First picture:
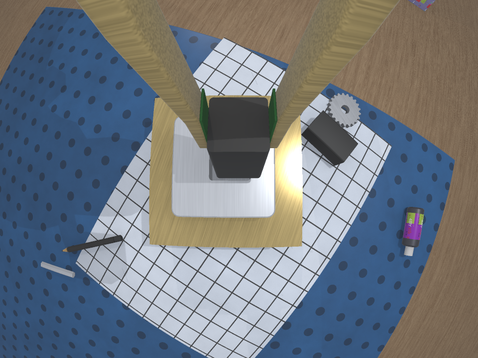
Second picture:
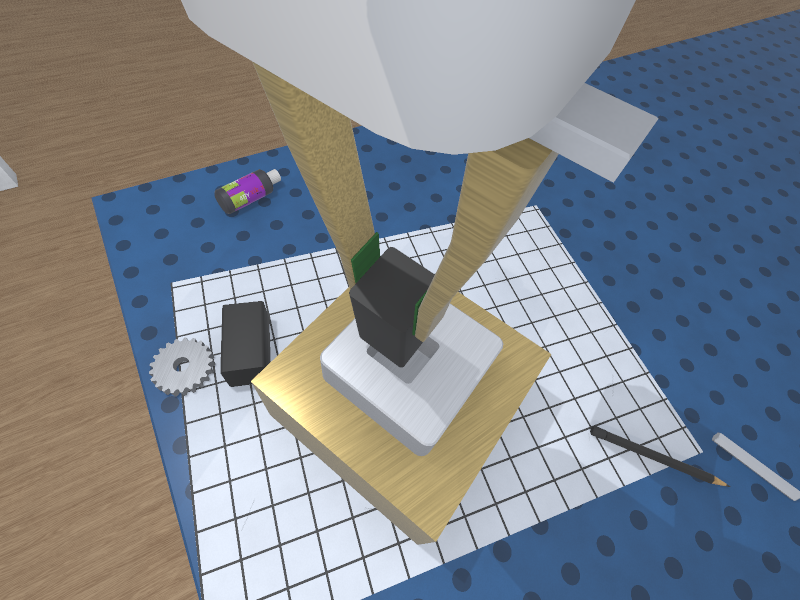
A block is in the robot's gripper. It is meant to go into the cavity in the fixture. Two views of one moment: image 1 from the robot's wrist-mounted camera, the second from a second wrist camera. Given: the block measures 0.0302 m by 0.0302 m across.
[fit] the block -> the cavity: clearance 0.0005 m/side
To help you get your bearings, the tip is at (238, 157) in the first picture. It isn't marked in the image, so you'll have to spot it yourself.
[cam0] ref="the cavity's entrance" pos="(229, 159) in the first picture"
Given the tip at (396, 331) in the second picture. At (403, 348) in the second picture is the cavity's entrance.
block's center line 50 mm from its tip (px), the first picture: (238, 126)
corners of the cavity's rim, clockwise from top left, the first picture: (209, 139), (250, 139), (250, 180), (208, 180)
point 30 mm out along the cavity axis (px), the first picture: (228, 152)
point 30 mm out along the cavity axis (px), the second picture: (409, 323)
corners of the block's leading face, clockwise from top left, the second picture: (391, 295), (435, 326), (402, 369), (357, 335)
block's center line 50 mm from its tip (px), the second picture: (396, 291)
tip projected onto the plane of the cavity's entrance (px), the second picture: (394, 341)
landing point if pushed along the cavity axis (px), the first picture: (238, 159)

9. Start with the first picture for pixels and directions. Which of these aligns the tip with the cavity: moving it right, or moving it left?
left

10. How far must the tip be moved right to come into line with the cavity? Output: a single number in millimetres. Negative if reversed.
-6.5

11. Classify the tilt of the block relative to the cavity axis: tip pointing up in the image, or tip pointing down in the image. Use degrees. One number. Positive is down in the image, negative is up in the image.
9

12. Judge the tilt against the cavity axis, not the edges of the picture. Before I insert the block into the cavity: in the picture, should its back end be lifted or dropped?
Dropped

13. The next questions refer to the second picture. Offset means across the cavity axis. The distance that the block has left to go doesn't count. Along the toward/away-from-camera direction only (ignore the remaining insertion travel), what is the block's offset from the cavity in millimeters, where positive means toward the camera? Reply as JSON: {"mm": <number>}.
{"mm": -2.9}

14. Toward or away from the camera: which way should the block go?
Toward the camera
